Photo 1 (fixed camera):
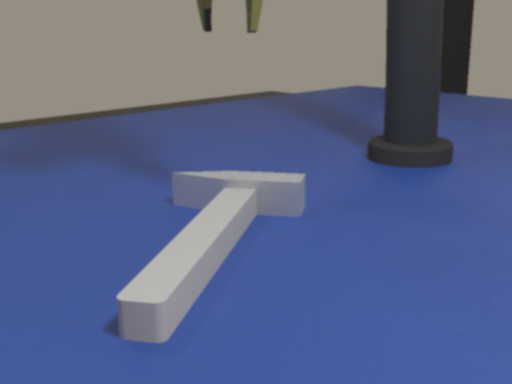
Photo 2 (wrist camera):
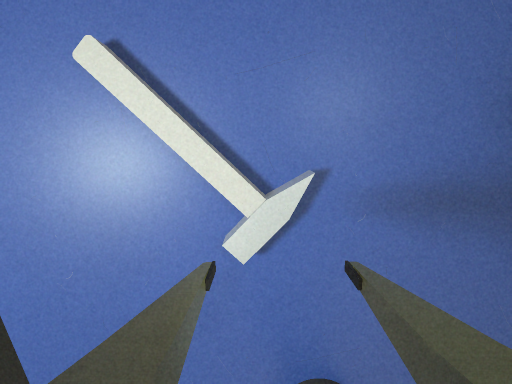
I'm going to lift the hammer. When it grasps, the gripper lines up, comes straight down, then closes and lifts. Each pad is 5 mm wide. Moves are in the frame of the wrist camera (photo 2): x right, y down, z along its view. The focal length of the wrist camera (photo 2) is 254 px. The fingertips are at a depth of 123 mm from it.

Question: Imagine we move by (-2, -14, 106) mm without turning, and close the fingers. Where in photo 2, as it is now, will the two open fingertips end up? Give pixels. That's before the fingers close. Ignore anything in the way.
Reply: (232, 216) and (301, 215)

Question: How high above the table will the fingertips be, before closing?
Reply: 32 mm

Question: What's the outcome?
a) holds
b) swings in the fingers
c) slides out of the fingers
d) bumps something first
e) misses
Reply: e

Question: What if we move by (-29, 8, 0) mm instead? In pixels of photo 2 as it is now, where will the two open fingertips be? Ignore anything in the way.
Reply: (156, 282) and (284, 282)

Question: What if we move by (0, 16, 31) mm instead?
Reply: (223, 277) and (326, 277)

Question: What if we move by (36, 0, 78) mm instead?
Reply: (276, 237) and (355, 236)

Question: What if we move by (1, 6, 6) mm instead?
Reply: (220, 273) and (343, 273)
